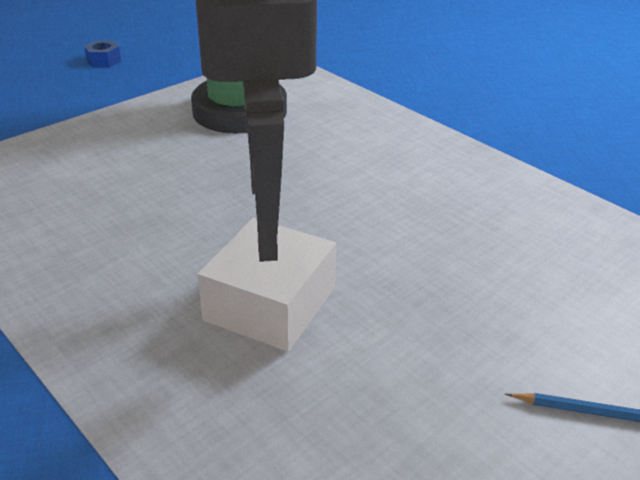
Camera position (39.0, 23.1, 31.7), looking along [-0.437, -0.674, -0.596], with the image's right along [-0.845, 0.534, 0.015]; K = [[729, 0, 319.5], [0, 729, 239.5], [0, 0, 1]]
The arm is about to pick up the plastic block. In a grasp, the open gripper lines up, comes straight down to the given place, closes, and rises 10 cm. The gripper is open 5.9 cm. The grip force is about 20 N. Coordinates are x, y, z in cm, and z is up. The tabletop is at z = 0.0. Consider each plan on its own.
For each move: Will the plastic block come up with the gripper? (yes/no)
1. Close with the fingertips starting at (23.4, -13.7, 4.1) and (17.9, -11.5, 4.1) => no
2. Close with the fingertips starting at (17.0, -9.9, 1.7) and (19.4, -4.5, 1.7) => no
